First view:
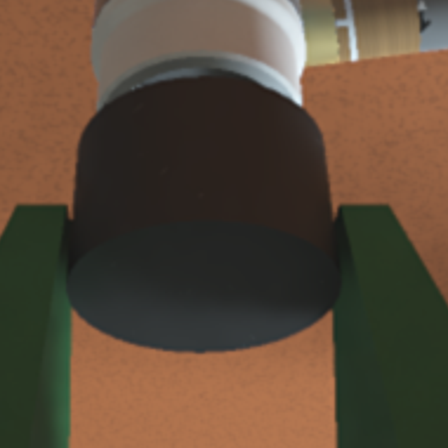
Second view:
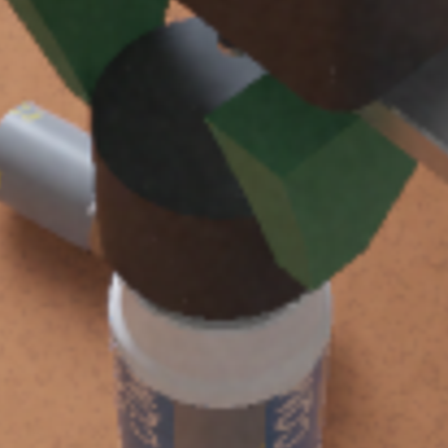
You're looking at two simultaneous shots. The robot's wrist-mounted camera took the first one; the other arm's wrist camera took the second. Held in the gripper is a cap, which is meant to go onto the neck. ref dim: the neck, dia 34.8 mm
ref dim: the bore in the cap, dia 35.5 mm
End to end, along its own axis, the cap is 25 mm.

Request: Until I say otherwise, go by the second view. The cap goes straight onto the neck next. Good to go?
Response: Yes. It's lined up and straight, so guide it straight on.
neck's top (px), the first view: [199, 126]
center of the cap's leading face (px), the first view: [201, 159]
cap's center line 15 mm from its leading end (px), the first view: [202, 237]
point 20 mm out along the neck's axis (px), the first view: [202, 226]
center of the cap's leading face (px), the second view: [221, 219]
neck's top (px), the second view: [221, 246]
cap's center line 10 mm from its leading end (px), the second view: [221, 178]
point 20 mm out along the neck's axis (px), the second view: [222, 166]
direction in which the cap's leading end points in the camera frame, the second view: [0.00, 0.51, 0.86]
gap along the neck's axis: 7 mm
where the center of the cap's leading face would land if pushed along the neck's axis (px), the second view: [221, 246]
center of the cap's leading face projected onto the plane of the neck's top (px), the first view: [200, 126]
